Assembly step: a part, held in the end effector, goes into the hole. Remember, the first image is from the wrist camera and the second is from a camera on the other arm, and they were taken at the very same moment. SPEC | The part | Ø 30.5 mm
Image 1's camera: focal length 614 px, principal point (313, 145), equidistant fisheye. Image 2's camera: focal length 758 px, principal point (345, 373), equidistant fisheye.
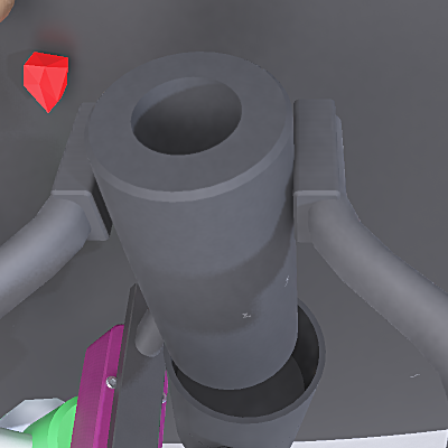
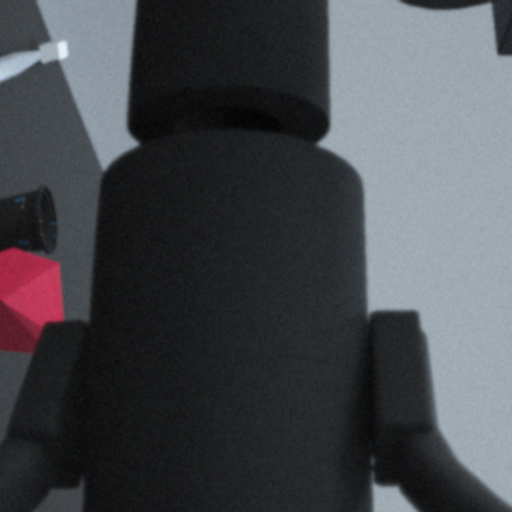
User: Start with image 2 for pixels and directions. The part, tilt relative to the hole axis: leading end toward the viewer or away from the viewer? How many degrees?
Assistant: Away, 8°
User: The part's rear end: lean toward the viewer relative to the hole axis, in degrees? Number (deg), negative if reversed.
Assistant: 8
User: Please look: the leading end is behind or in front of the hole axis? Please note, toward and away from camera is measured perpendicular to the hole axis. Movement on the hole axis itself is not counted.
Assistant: In front
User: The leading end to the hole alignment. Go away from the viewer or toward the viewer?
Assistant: Away
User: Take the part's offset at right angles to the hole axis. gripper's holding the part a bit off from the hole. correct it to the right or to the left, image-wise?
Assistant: to the right
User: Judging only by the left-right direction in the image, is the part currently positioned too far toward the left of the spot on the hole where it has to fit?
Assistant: Yes
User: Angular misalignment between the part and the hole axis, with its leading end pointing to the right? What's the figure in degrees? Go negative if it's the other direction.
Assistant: 1
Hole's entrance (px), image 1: (244, 346)
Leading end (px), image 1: (230, 327)
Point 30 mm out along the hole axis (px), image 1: (252, 284)
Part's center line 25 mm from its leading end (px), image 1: (217, 270)
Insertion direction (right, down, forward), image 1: [-0.14, 0.68, 0.72]
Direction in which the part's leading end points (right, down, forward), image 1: [-0.01, 0.69, 0.73]
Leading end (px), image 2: (228, 128)
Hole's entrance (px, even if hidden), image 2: (231, 194)
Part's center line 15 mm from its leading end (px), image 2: (230, 41)
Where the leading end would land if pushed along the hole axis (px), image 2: (226, 184)
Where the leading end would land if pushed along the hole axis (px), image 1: (229, 344)
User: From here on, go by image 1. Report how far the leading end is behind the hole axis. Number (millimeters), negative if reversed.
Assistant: 0.2
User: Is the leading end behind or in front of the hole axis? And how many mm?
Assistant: Behind, 0.2 mm
